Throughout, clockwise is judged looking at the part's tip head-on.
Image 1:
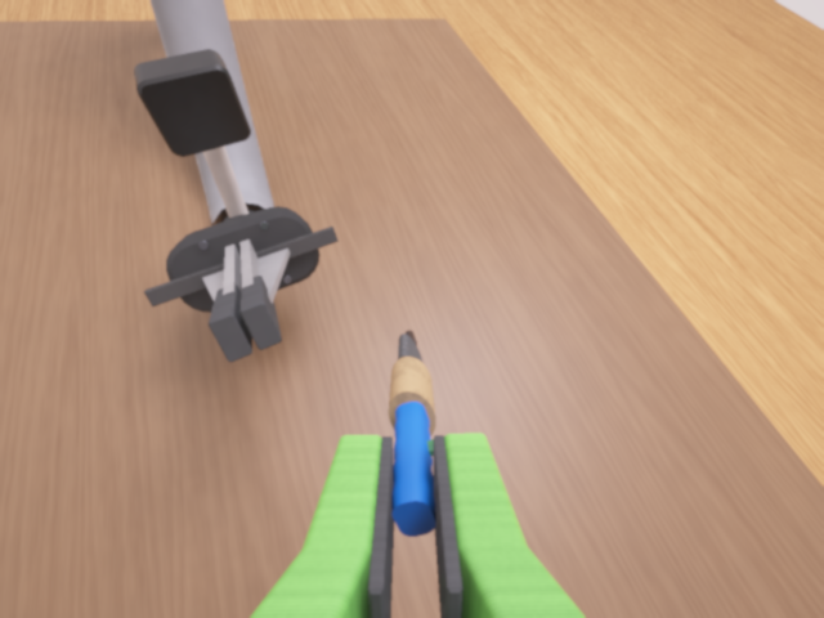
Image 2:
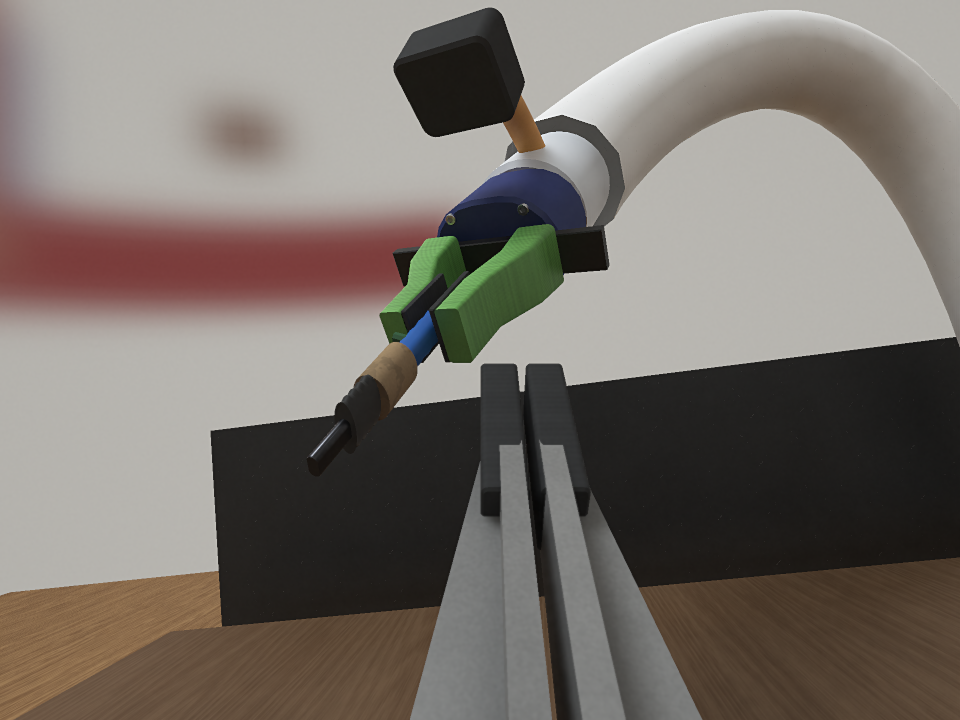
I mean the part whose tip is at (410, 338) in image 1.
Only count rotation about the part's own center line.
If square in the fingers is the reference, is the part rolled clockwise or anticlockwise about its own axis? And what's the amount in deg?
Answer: Clockwise, 17°
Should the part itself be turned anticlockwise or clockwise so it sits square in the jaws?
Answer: Anticlockwise
